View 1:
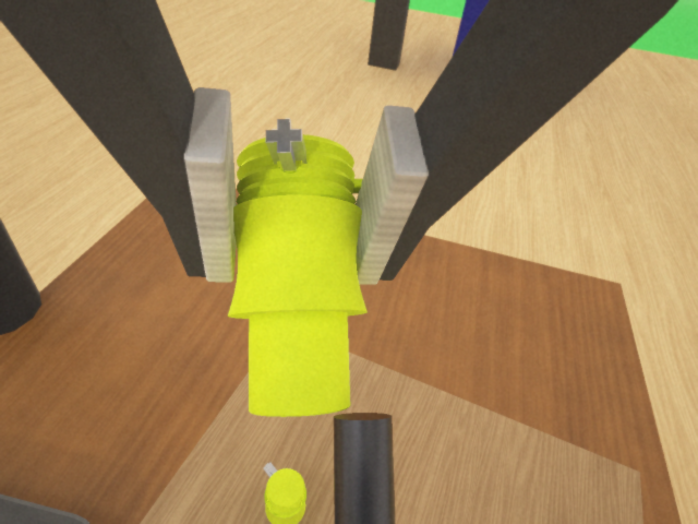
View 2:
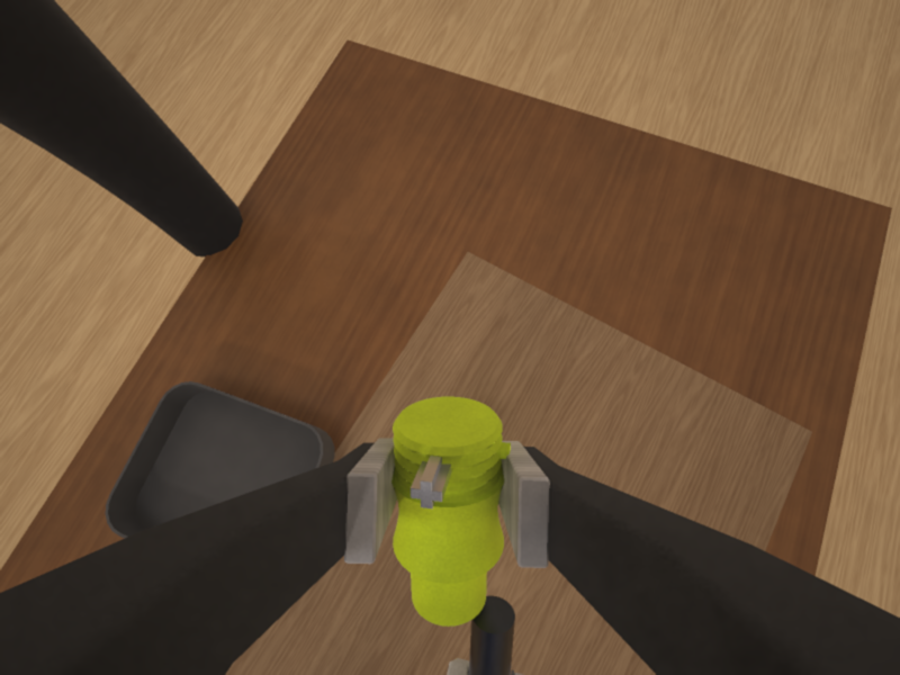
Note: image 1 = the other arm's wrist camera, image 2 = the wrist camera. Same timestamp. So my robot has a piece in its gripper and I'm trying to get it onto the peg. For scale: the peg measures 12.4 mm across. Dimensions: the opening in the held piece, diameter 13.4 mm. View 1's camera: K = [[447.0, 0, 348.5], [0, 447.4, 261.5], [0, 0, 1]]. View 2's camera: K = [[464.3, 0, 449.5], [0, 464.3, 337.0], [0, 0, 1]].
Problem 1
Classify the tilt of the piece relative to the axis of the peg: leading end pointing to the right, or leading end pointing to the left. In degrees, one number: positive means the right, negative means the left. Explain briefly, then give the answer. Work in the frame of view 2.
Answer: Leading end at (449, 592)
50 mm back along its center line: (447, 446)
If it were straight, that would be at (452, 444)
The difference has a component of 4.5 px to the left
At about 3.81 px/mm, that's 4.5 / 3.81 = 1.2 mm
Its rear end leans asin(1.2 / 50) = 1° that way, so its leading end points to the right
Answer: 1
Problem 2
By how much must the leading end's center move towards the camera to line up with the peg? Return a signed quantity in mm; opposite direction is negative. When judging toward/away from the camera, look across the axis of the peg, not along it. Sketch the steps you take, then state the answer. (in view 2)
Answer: View 2: leading end at (449, 592), peg at (493, 613)
View 1: leading end at (300, 408), peg at (362, 416)
Let g be the gap along the axis, d the offset away from view 2's camera, and s the offset to the right in view 2
s ≈ -13.1 mm
In view 2 it looks 3.8 mm out along the axis: 0.66 g + 0.75 d + 0.05 s = 3.8
In view 1 it looks 1.7 mm out along the axis: 0.99 g + 0.12 d + 0.02 s = 1.7
Solving: g = 1.4 mm, d = 4.7 mm
Answer: 4.7
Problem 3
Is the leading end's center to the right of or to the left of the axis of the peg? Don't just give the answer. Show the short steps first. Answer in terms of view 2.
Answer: Leading end at (449, 592), peg at (493, 613)
Gap along the axis ≈ 1.4 mm
Pushed straight on, it lands at (448, 596)
Its miss has a component of 45.2 px to the left
Scale that way ≈ 3.44 px/mm
Offset = 45.2 / 3.44 = 13.1 mm
Answer: left
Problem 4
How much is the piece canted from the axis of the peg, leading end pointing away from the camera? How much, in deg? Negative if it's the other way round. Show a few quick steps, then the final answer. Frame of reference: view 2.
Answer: If it were straight, the piece would be seen about 43° from end-on
It's seen about 42° from end-on
Its rear end leans 43 - 42 = 1° nearer to the camera, so its leading end points further from the camera
Answer: 1
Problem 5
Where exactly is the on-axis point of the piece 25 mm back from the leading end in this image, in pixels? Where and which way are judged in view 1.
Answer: (298, 294)
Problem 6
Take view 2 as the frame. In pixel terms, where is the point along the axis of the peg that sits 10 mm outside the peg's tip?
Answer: (495, 586)
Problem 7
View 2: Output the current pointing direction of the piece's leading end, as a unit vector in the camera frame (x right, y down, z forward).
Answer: [0.01, 0.94, 0.33]
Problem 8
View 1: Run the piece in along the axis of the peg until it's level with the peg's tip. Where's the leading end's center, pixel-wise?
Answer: (300, 415)
